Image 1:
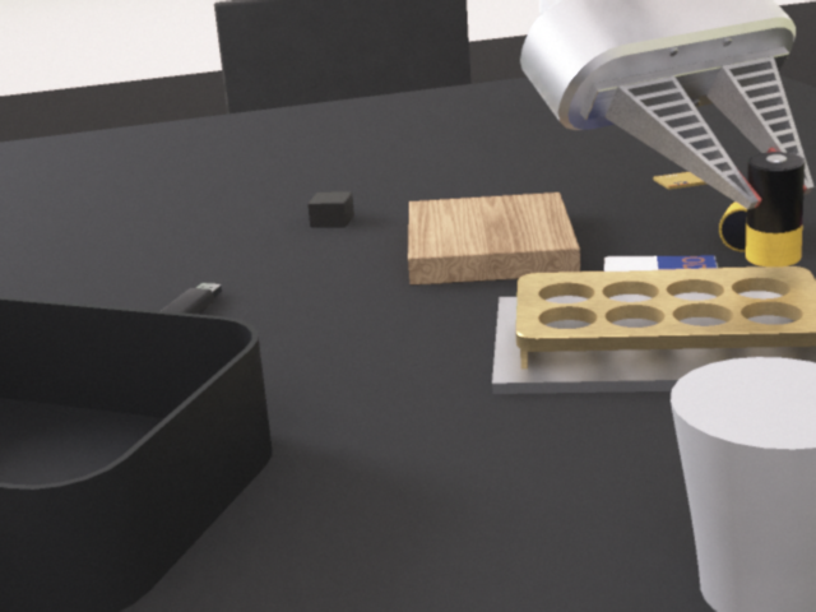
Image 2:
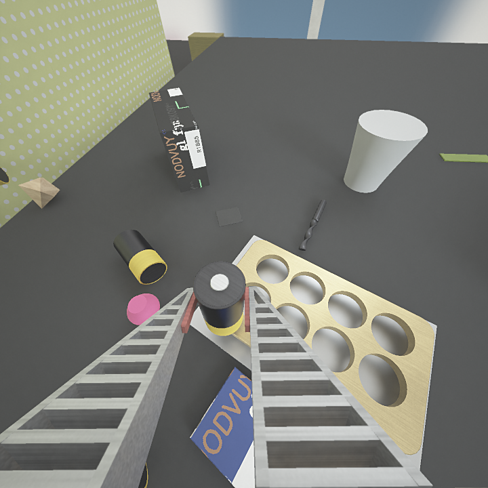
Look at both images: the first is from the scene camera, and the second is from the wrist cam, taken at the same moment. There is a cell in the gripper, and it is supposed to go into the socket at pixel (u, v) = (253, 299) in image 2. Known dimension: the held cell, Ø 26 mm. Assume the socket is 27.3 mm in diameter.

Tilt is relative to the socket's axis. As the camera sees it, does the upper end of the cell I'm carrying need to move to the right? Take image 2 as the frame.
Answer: No

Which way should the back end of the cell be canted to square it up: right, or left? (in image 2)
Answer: It should be canted left.

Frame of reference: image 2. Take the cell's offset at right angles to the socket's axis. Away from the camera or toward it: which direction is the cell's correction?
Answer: Away from the camera.

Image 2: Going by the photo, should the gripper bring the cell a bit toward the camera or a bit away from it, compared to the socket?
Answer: A bit away from the camera, 11 mm.

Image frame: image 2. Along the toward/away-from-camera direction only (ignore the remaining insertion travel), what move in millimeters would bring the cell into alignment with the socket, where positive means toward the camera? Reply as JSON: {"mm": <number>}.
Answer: {"mm": -11}

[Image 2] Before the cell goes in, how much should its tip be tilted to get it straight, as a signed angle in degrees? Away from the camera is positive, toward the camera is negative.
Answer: +1.8°

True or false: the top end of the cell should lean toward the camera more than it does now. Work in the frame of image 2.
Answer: True

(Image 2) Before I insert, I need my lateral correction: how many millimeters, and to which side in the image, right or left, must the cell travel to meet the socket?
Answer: 22 mm, right

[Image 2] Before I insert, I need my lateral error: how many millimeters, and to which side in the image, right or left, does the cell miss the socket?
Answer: 22 mm, left

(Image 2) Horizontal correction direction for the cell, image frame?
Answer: right
